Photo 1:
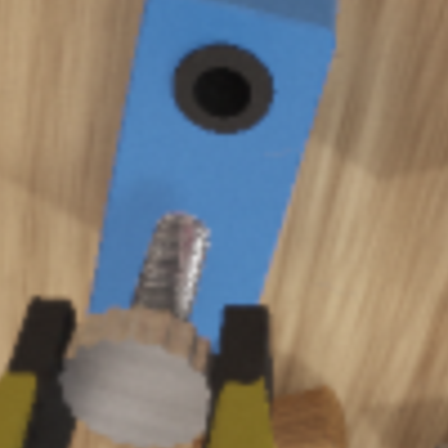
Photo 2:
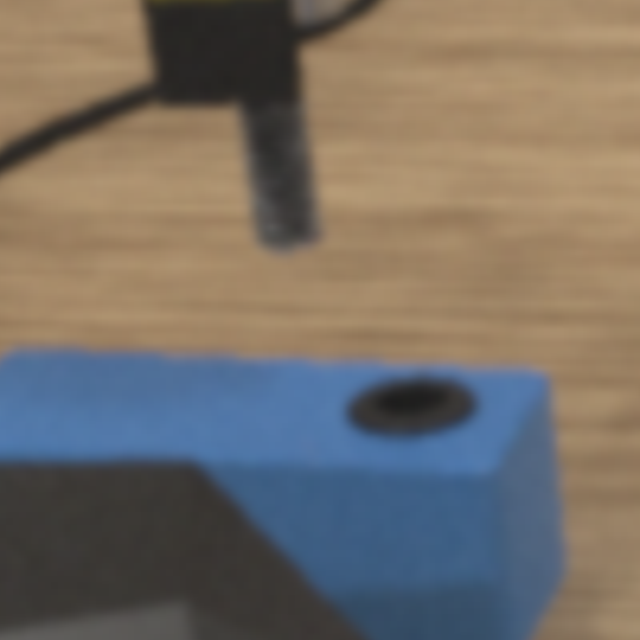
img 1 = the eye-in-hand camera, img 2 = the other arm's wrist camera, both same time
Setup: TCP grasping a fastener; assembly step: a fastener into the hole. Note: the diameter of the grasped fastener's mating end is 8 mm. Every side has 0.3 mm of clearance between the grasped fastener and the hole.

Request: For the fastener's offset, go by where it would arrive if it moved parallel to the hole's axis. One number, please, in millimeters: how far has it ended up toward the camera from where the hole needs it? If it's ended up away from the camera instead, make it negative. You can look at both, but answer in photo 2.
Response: -5.6 mm
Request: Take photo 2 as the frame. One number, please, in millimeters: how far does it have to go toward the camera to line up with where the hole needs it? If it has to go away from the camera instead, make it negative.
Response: +5.6 mm
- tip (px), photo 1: [182, 233]
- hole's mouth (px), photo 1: [222, 92]
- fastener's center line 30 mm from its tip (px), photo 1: [138, 389]
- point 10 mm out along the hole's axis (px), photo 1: [214, 130]
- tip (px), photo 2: [290, 242]
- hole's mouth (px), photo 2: [411, 400]
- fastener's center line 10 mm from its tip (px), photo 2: [277, 154]
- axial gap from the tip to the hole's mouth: 18.3 mm
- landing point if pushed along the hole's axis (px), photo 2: [312, 391]
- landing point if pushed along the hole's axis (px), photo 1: [198, 158]
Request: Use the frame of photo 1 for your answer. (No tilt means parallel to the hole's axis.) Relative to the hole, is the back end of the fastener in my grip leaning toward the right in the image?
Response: No
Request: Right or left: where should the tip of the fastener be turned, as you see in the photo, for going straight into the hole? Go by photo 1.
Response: left
